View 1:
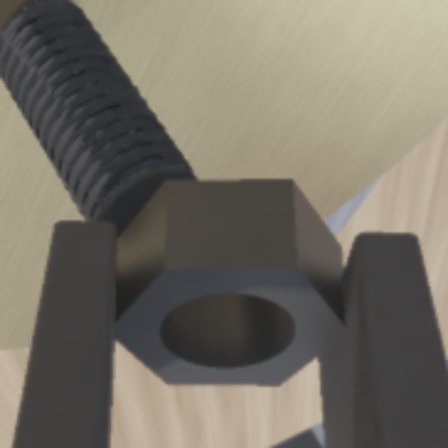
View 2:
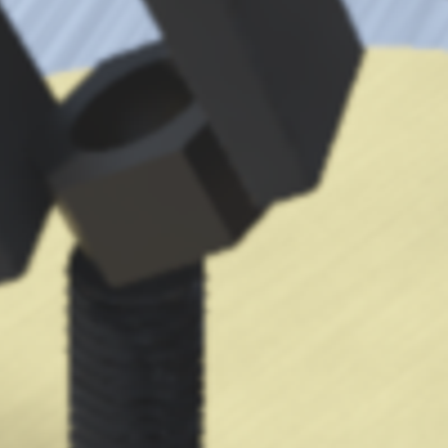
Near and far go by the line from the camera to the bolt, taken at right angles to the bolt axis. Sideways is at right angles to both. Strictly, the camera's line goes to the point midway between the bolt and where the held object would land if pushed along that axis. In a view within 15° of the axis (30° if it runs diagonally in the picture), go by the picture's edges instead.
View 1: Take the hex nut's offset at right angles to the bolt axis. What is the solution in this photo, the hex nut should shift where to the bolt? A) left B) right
A
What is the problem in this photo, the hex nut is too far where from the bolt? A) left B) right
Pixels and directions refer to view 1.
B
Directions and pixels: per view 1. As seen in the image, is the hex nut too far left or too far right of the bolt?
Too far right
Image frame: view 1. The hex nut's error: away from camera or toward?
Away from the camera.
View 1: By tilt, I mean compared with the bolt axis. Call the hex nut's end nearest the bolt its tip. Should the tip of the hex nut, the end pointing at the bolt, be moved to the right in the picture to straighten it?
No
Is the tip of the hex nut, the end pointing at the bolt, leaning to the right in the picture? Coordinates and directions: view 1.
Yes
